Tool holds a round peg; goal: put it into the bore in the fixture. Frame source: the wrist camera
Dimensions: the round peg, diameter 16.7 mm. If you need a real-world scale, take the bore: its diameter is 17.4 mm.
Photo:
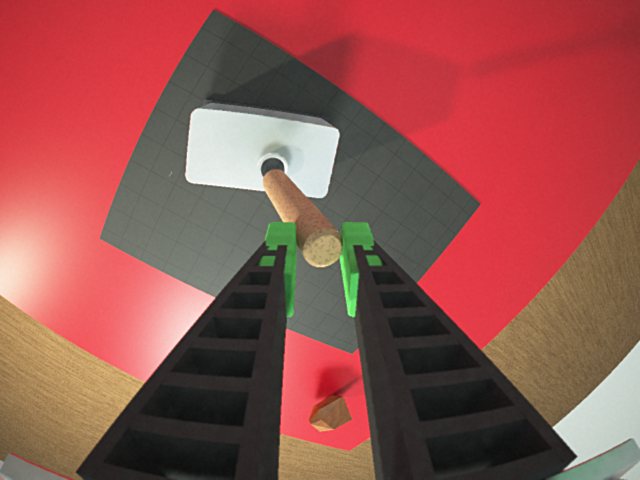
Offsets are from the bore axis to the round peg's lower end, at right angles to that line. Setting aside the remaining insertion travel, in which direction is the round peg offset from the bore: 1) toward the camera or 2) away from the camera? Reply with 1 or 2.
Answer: 2
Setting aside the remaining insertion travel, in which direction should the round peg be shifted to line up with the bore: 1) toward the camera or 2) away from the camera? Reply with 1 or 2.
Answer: 1
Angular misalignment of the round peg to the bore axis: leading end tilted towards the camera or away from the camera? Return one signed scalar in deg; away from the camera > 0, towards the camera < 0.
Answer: 0
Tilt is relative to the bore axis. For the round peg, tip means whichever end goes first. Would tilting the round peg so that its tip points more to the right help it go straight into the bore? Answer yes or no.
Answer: yes
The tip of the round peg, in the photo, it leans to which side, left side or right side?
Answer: left
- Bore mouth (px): (273, 169)
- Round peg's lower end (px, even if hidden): (274, 181)
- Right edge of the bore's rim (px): (285, 168)
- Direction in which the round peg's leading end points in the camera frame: [-0.32, -0.42, 0.85]
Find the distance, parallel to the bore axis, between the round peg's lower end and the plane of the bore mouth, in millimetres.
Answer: Unclear when looking along the axis: probably 3 to 27 mm. A look from the side would help.
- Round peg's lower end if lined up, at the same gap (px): (273, 178)
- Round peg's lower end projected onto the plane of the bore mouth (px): (273, 172)
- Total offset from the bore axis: 1.8 mm
